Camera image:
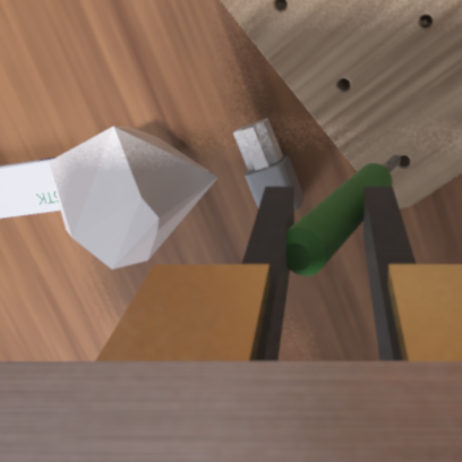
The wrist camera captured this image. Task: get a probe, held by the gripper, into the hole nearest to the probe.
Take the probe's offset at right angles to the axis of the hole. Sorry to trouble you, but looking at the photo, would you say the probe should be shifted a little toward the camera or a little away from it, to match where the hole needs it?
away
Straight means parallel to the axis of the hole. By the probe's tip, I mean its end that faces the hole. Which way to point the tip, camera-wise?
Toward the camera.
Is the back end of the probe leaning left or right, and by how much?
Left, 13°
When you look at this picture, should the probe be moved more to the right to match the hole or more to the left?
right
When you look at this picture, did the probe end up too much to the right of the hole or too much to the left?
left
